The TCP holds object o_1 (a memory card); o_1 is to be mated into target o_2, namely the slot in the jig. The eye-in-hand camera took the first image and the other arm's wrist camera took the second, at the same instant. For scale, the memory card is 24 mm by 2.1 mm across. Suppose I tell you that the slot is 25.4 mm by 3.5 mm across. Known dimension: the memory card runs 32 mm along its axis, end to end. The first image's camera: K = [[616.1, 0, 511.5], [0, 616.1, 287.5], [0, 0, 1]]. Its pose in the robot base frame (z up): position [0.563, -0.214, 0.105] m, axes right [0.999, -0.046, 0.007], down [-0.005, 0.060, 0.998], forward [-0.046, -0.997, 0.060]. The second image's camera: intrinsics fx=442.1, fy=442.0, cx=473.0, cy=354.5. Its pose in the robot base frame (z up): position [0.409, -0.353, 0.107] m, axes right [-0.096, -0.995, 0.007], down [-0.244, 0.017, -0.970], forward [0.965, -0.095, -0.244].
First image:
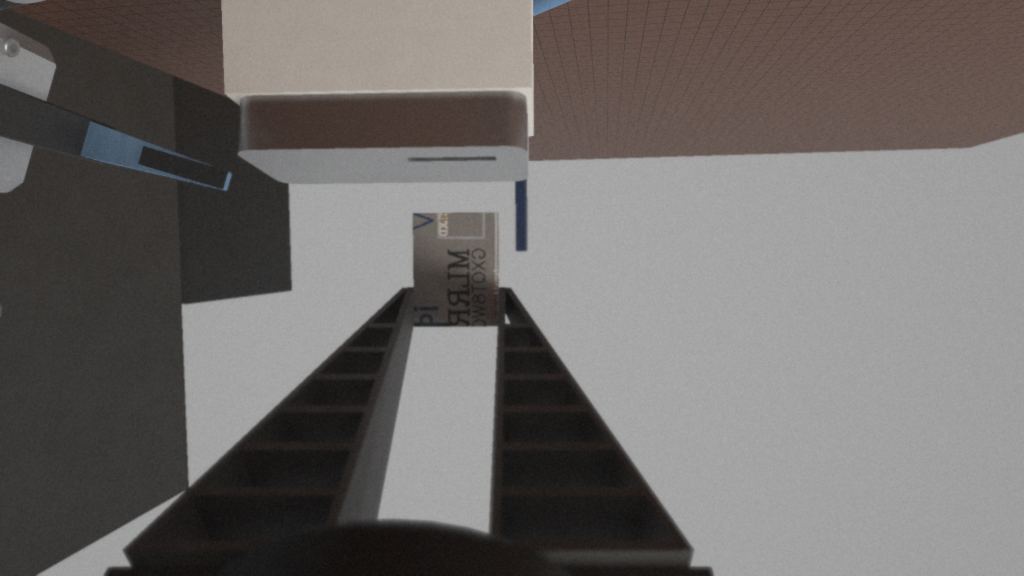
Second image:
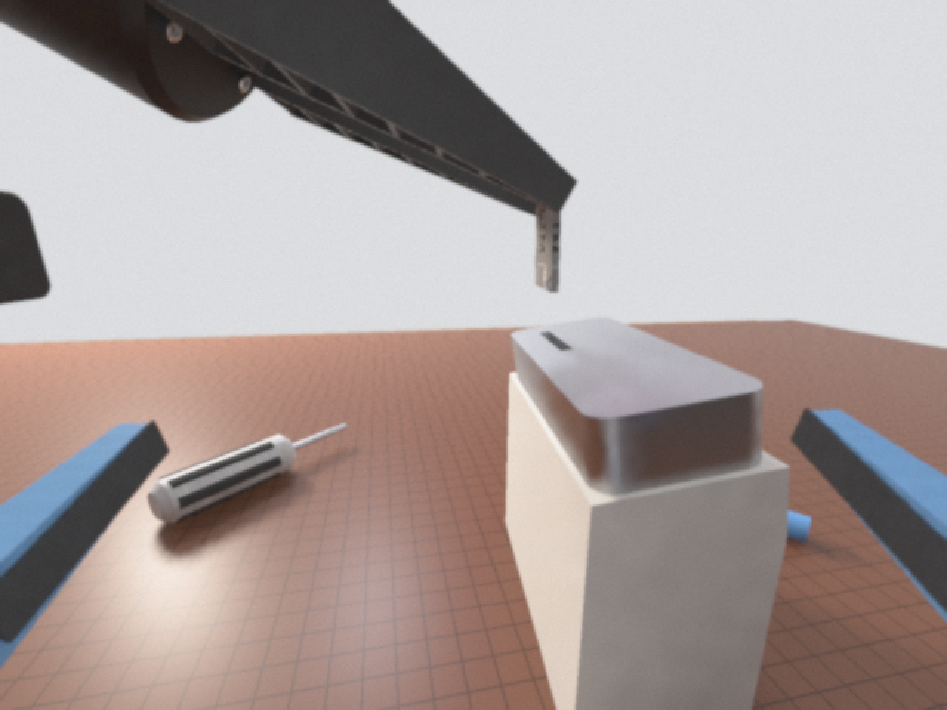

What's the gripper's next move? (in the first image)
Tilt the memory card's rear end 8° towards the camera, pivoting on its leading end. Twist it 3° counterclockwise, as seen from its rear end. Move the memory card 1.3 mm left and 0.8 mm away from the camera. Then slide it straight in.
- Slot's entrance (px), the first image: (451, 159)
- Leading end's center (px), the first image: (455, 212)
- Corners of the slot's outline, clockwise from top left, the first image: (405, 157), (495, 156), (496, 160), (408, 161)
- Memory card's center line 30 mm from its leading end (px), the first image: (456, 319)
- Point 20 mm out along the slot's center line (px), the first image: (450, 228)
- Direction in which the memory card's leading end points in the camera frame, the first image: [-0.01, -1.00, -0.03]
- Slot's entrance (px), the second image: (554, 340)
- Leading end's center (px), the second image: (545, 288)
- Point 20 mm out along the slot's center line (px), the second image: (547, 274)
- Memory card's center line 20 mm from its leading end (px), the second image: (547, 218)
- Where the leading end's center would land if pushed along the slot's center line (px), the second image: (551, 339)
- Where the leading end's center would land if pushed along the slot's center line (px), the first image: (456, 158)
